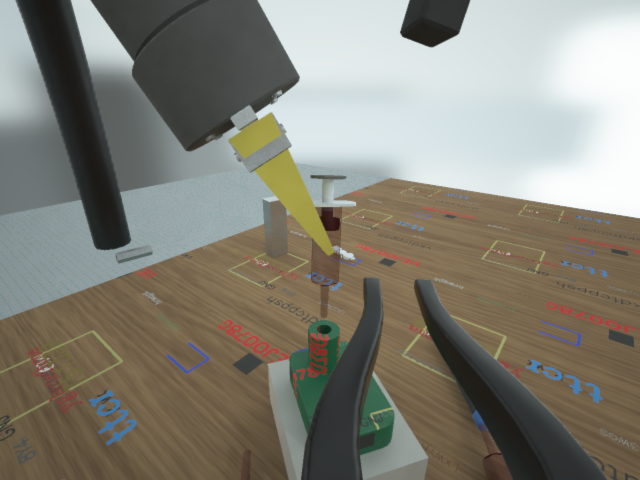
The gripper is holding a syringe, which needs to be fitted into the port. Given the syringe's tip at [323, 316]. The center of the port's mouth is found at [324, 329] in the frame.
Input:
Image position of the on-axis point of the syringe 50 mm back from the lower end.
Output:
[326, 238]

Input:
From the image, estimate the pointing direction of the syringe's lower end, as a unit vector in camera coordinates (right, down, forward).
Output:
[-0.03, 0.98, 0.22]

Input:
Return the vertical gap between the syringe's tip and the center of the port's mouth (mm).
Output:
8.2 mm

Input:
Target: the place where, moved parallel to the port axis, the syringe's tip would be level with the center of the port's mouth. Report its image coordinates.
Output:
[323, 327]

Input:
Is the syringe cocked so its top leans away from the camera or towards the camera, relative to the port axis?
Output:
Away

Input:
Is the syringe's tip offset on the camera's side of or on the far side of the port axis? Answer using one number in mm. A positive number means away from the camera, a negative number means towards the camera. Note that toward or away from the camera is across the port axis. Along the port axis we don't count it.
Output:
1.8
